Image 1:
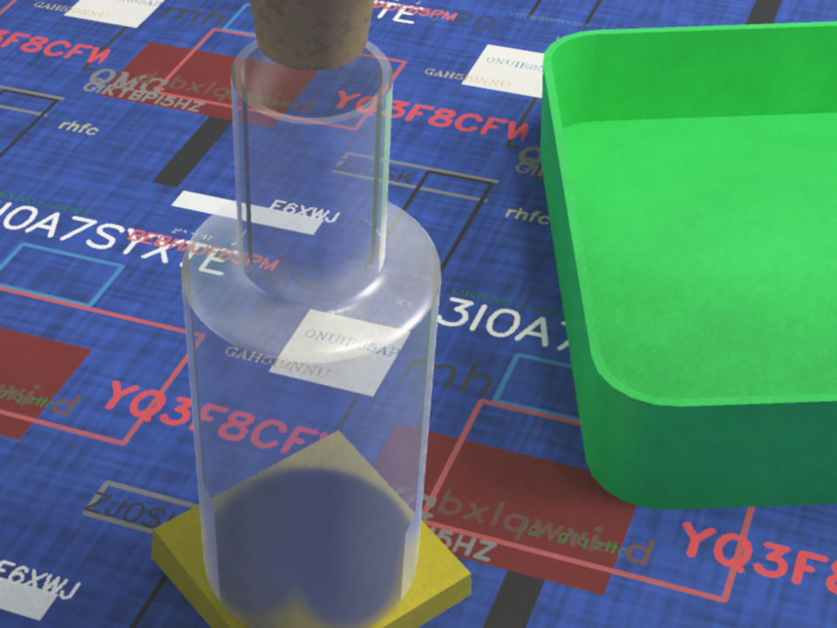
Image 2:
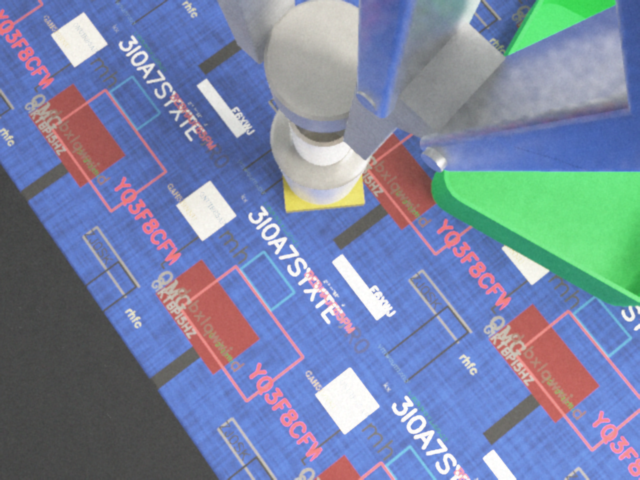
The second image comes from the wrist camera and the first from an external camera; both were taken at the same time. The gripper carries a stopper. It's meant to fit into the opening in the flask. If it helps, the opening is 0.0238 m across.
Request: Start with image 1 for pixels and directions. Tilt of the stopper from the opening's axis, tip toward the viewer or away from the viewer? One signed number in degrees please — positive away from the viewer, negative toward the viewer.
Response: 0
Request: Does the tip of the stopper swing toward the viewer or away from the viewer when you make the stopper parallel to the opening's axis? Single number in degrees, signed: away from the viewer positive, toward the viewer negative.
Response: 0
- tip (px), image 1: [311, 37]
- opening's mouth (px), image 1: [312, 73]
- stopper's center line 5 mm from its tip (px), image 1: [311, 12]
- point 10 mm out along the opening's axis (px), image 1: [312, 24]
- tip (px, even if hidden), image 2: [323, 104]
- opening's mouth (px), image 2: [323, 110]
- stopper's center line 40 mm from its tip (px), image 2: [325, 59]
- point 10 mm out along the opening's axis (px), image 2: [324, 102]
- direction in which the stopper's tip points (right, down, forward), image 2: [0.00, 0.00, 1.00]
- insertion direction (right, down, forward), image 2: [0.00, 0.00, 1.00]
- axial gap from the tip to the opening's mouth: 7.3 mm
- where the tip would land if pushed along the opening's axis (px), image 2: [323, 110]
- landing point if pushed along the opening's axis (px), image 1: [311, 73]
